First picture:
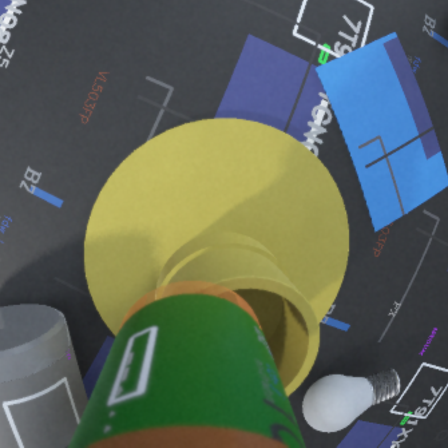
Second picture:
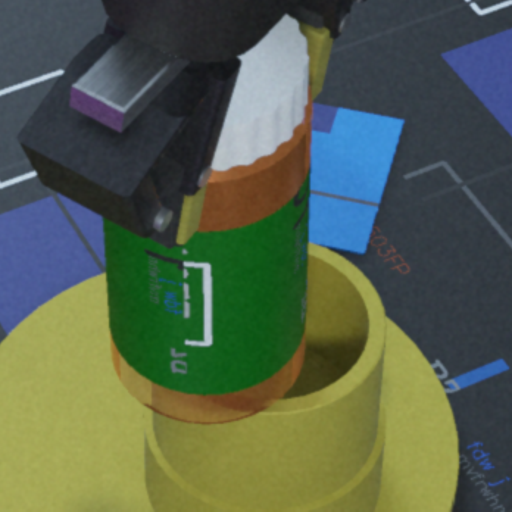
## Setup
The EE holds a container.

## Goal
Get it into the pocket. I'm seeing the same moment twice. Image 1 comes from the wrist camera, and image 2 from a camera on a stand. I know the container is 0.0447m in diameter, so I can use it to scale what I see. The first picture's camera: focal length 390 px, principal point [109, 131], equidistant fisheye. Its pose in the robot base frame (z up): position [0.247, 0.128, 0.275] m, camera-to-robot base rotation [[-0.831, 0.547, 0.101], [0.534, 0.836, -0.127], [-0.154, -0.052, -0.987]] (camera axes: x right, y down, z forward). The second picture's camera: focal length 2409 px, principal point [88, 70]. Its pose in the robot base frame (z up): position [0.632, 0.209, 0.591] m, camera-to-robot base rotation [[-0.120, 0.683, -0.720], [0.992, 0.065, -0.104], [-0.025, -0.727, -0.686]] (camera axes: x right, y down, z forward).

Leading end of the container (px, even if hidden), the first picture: [189, 343]
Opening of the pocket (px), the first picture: [239, 354]
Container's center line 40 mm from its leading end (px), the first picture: [187, 422]
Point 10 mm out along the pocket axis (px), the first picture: [244, 370]
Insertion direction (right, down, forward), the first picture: [0.15, 0.05, 0.99]
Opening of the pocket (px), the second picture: [268, 320]
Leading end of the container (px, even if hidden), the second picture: [207, 350]
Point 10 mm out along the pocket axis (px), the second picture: [269, 292]
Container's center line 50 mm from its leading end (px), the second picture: [205, 206]
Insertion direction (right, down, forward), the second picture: [0.02, 0.73, 0.69]
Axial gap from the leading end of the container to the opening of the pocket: 0.9 mm
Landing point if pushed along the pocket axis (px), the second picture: [207, 353]
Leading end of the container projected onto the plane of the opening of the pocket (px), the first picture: [189, 342]
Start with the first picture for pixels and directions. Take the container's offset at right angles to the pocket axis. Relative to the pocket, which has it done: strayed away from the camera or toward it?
toward
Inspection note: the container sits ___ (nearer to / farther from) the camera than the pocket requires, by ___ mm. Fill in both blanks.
Nearer to, 9.1 mm
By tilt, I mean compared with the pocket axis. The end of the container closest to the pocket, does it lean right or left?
It leans right.
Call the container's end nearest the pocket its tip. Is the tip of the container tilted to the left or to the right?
The tip is tilted to the right.
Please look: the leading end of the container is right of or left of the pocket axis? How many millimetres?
Left, 14.9 mm
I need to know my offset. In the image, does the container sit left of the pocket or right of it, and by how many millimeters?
Left of it, 14.9 mm
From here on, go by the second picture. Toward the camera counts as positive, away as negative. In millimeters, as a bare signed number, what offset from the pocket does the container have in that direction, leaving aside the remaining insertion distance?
10.5
